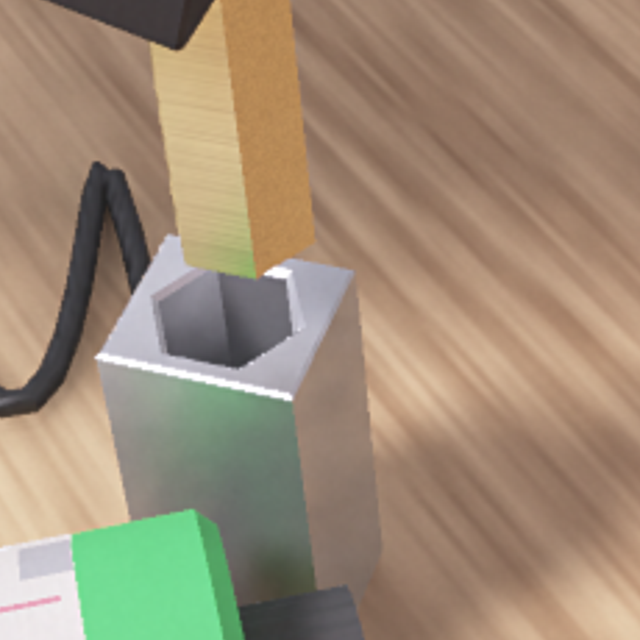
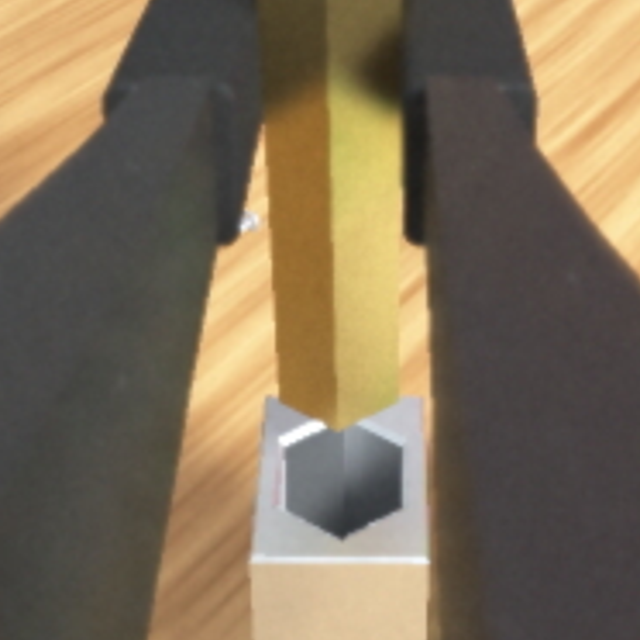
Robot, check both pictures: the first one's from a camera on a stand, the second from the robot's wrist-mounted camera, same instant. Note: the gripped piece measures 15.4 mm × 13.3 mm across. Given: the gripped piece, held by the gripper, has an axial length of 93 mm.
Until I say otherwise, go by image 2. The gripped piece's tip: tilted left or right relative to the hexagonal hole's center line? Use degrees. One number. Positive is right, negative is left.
0.7
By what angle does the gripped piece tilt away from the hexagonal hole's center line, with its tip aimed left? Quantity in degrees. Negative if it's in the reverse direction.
-0.7
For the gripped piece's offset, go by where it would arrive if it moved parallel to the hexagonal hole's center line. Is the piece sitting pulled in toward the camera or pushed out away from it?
Pushed out away from the camera, 3 mm.
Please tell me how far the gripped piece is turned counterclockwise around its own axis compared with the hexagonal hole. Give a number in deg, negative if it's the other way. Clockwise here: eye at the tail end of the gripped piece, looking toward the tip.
0.0
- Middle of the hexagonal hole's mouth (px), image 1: (226, 311)
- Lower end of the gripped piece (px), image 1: (244, 228)
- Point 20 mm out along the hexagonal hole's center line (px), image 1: (205, 169)
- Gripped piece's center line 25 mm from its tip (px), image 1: (218, 33)
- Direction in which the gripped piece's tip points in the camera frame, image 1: [0.11, 0.74, 0.66]
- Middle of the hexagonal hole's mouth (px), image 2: (342, 472)
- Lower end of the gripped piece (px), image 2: (339, 374)
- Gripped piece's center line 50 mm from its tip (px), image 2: (331, 11)
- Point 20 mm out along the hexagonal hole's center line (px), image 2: (341, 349)
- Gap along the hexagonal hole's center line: 12 mm
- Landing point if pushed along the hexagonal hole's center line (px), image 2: (340, 447)
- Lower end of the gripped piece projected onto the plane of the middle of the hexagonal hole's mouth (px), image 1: (256, 315)
